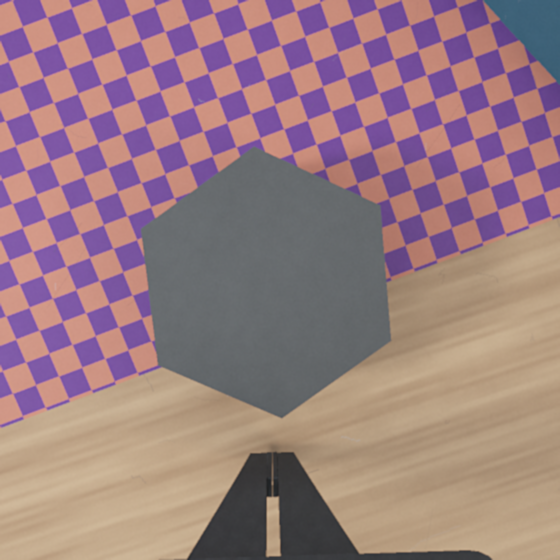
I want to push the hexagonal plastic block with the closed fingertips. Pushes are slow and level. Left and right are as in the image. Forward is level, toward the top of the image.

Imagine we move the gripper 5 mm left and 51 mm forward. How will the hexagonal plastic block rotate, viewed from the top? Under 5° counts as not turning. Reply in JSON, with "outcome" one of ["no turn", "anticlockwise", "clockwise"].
{"outcome": "no turn"}
